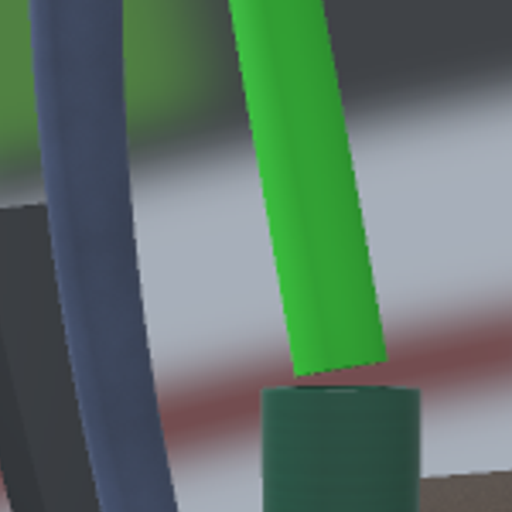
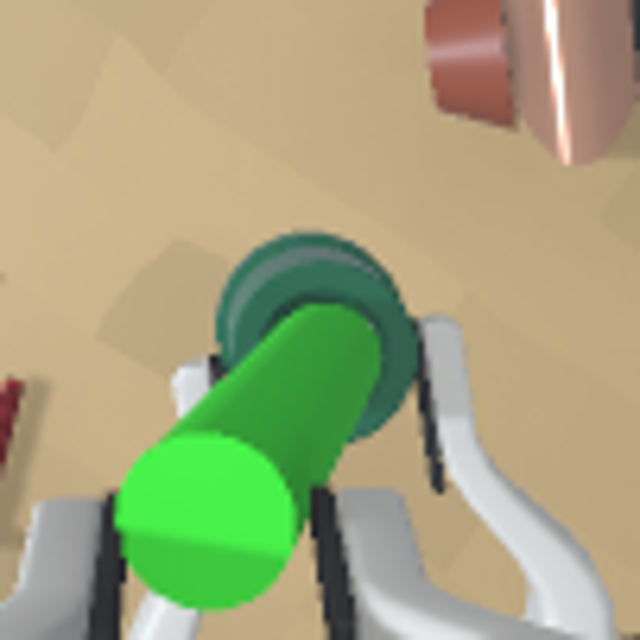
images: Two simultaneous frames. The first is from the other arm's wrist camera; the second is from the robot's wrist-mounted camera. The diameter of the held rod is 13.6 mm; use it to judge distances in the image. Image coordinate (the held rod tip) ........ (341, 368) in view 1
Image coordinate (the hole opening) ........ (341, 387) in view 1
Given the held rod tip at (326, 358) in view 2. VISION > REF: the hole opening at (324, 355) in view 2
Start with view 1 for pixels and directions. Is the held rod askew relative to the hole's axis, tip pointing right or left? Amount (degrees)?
10 degrees right
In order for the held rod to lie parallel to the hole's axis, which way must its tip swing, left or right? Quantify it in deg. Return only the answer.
10 degrees left
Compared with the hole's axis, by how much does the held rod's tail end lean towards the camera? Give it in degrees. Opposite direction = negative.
-2
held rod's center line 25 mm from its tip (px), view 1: (312, 202)
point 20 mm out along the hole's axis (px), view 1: (341, 250)
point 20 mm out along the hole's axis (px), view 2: (336, 379)
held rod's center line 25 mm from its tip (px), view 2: (301, 391)
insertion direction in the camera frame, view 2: [0.02, -0.25, 0.97]
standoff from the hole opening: 3 mm
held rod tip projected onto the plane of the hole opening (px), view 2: (324, 355)
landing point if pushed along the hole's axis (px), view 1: (341, 387)
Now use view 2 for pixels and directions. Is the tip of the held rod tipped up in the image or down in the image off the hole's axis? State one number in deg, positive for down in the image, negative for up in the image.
0
